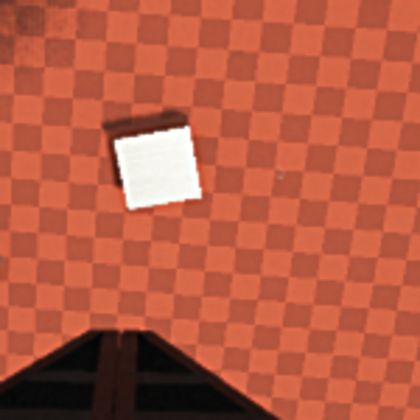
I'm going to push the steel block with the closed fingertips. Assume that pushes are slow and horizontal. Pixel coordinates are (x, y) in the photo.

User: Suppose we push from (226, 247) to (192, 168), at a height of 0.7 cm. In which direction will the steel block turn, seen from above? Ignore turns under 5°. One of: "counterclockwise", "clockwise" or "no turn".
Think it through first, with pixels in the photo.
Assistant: In the photo, it goes mostly up.
The center of mass is at (157, 161).
The push's line passes right of the center of mass.
Pushing up, right of the center of mass, turns it counterclockwise.
Answer: counterclockwise
